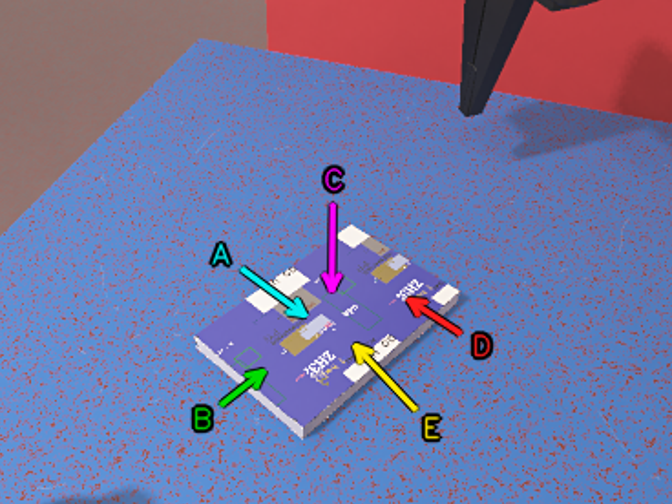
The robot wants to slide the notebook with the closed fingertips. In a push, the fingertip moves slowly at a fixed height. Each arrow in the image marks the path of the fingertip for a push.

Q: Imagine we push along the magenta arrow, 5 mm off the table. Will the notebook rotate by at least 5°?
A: Yes.
